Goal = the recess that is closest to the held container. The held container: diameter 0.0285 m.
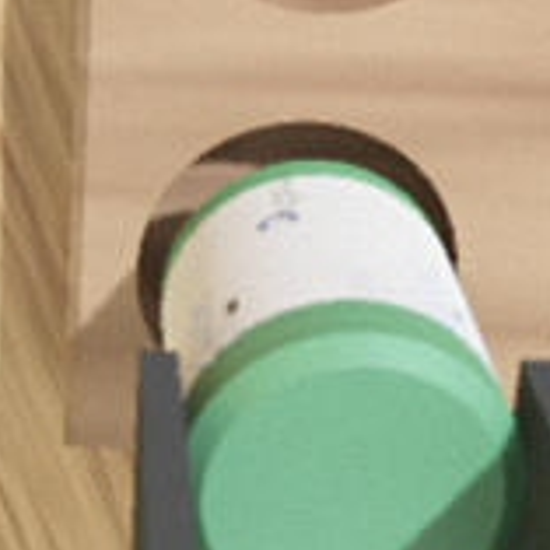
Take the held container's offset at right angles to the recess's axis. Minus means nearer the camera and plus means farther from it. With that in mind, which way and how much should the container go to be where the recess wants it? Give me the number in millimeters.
-0.8 mm
